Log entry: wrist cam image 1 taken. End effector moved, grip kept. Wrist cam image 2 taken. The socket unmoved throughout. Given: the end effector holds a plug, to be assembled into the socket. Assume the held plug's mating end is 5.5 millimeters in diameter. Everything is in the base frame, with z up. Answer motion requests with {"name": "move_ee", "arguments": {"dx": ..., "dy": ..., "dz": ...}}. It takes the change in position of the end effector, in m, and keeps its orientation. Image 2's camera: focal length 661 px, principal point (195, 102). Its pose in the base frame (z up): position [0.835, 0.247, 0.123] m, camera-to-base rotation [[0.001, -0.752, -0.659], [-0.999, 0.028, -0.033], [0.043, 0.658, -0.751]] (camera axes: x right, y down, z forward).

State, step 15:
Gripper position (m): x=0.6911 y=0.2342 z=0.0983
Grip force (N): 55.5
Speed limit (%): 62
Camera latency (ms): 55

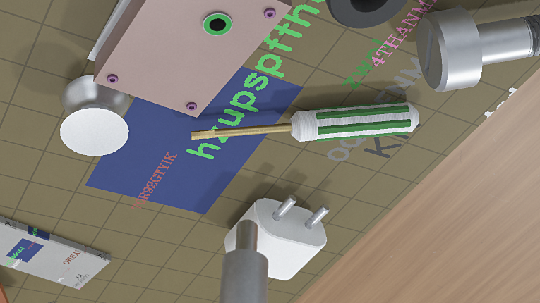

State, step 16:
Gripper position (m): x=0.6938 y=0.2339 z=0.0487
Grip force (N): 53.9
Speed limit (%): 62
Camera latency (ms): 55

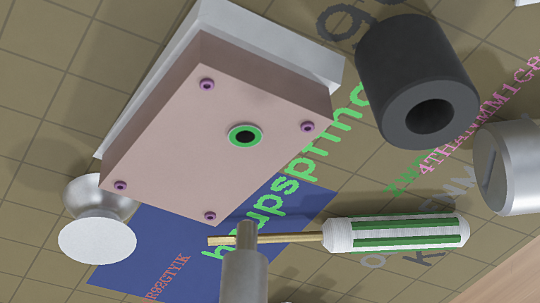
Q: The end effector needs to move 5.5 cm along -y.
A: {"name": "move_ee", "arguments": {"dx": 0.0000, "dy": -0.0550, "dz": 0.0000}}
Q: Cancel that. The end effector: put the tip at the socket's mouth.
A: {"name": "move_ee", "arguments": {"dx": 0.0027, "dy": -0.0022, "dz": -0.0296}}
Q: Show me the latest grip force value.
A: 53.9 N
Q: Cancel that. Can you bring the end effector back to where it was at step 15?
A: {"name": "move_ee", "arguments": {"dx": -0.0027, "dy": 0.0003, "dz": 0.0496}}
